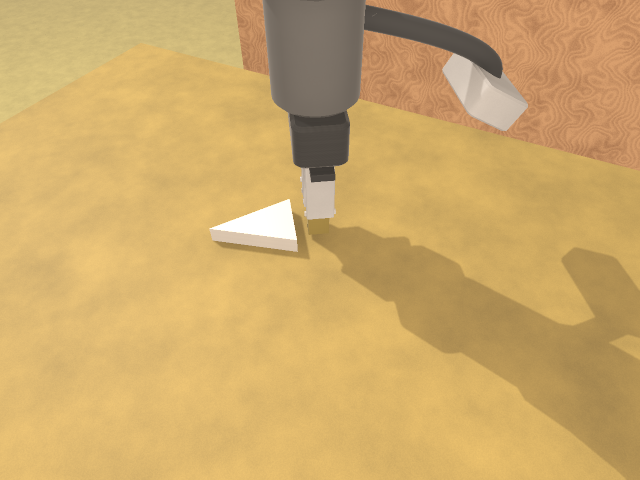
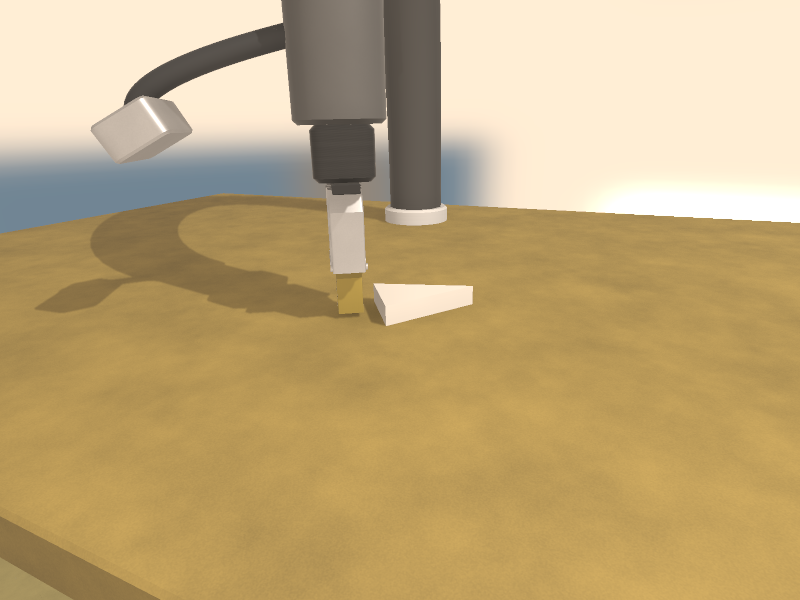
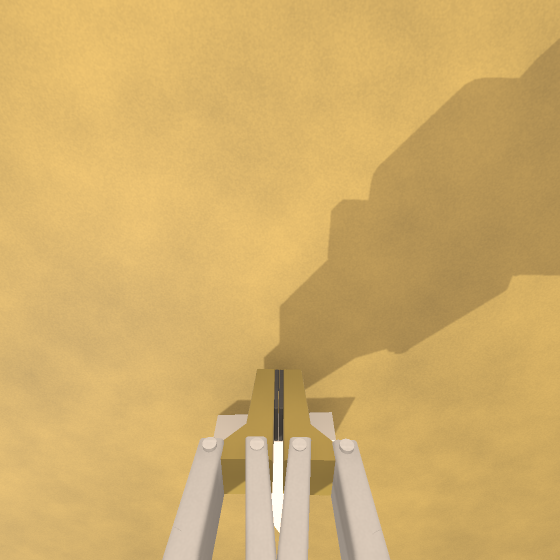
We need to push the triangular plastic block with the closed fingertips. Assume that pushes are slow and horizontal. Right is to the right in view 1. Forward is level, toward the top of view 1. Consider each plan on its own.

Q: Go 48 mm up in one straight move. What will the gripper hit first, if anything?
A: Nothing

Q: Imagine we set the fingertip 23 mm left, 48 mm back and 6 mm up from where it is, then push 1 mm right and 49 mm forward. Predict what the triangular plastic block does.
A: It slides, and turns counterclockwise by about 50° (seen from above).

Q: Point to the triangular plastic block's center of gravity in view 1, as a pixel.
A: (266, 227)

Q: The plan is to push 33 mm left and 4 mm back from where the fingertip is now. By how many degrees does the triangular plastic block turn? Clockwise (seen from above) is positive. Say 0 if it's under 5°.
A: 0

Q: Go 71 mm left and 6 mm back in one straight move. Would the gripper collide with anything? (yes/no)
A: yes

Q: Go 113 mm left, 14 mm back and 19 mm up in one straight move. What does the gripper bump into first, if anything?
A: The triangular plastic block

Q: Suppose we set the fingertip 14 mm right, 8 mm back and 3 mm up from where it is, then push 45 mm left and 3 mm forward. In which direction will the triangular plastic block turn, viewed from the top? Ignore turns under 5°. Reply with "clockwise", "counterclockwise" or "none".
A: none

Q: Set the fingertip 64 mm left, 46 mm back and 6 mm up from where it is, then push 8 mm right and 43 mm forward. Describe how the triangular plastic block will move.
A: It slides, and turns clockwise by about 25° (seen from above).

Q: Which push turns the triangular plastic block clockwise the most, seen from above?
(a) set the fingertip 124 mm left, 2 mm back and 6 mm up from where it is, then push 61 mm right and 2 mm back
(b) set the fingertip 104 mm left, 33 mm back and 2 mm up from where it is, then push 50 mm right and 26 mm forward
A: (b)

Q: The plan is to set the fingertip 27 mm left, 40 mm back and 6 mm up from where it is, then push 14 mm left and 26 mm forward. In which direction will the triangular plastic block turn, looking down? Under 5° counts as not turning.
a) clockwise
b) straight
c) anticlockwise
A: c
